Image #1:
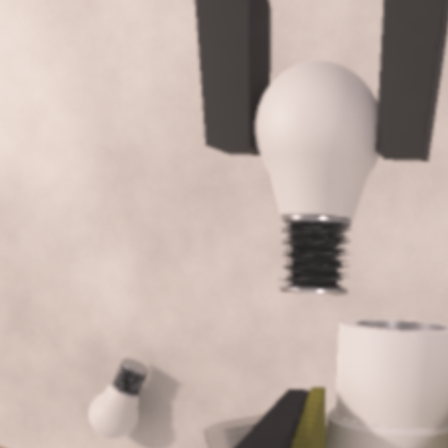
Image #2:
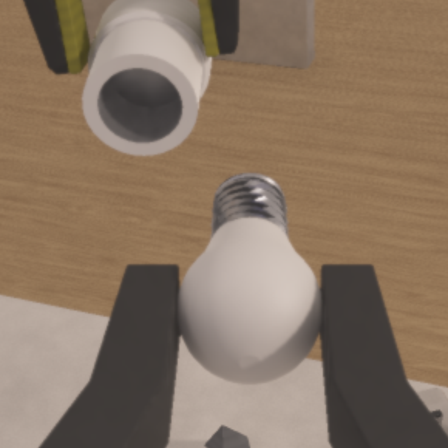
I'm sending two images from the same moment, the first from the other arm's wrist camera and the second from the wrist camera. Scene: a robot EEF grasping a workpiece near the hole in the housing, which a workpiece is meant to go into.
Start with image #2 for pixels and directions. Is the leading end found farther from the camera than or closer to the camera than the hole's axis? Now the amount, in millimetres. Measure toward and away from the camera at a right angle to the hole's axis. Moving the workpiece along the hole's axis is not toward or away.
Farther, 16 mm
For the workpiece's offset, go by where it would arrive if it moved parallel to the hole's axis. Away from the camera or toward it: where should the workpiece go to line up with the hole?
Toward it
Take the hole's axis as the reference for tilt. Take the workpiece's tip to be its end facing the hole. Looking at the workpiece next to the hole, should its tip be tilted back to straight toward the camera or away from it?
Its tip should be tilted back away from the camera.
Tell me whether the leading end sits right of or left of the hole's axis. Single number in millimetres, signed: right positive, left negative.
22
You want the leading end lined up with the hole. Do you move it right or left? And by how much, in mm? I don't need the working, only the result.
Left, 22 mm
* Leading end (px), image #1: (314, 293)
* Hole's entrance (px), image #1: (402, 325)
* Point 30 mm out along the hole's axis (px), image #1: (415, 130)
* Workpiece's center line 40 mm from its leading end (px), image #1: (322, 68)
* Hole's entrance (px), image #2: (140, 106)
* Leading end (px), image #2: (249, 200)
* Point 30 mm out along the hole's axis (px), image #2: (118, 199)
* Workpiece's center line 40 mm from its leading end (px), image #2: (250, 359)
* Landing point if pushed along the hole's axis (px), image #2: (249, 191)
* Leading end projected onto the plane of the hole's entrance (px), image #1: (313, 309)
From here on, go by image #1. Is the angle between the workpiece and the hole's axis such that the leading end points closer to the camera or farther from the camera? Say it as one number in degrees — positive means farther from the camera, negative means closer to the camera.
-2.8
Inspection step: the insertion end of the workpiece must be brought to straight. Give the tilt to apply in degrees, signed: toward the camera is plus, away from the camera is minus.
-2.8°
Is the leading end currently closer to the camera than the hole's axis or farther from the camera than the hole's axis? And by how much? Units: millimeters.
Farther, 22 mm
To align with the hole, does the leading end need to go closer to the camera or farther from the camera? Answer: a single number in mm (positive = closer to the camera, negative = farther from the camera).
22
